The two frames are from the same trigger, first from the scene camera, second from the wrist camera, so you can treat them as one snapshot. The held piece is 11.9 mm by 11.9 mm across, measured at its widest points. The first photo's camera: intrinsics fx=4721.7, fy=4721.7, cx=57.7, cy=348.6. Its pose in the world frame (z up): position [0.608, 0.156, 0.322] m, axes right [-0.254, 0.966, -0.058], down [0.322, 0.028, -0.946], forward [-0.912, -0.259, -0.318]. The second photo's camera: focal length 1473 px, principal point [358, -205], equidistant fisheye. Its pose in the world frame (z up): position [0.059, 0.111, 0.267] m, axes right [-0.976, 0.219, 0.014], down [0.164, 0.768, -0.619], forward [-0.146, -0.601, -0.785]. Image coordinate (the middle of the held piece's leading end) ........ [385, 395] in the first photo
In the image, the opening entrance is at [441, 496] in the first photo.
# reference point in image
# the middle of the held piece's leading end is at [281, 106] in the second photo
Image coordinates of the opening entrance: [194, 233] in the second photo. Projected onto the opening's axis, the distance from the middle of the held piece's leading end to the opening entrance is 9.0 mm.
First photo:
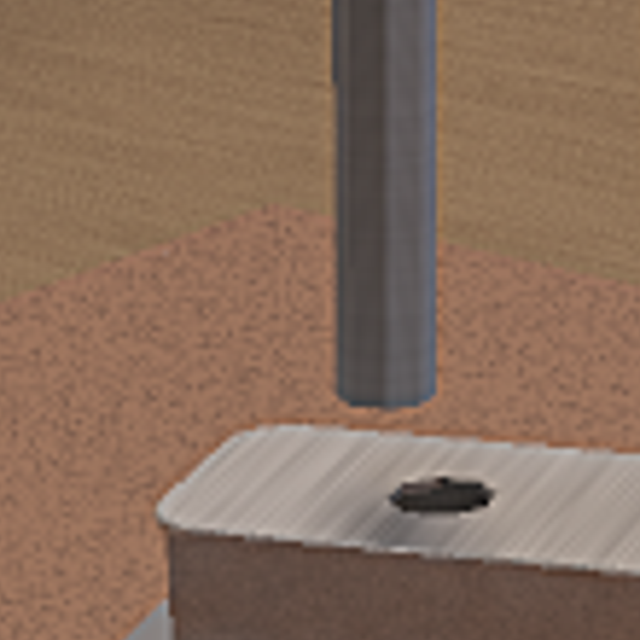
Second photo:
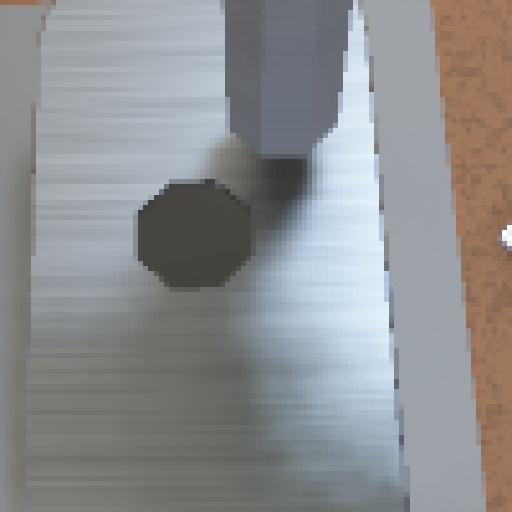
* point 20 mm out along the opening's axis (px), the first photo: [436, 345]
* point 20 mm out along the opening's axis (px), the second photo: [177, 160]
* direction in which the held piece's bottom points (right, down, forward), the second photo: [-0.06, 0.61, 0.79]
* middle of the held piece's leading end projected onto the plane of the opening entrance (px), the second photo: [284, 141]
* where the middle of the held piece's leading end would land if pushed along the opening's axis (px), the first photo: [387, 461]
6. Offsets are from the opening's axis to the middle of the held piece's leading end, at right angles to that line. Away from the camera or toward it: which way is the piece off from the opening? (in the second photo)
away
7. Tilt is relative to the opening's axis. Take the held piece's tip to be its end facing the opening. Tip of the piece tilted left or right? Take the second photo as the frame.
Left
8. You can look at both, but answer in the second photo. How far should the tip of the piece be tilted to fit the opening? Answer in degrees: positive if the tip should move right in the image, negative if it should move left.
+2.7°
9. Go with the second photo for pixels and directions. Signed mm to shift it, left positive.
11 mm
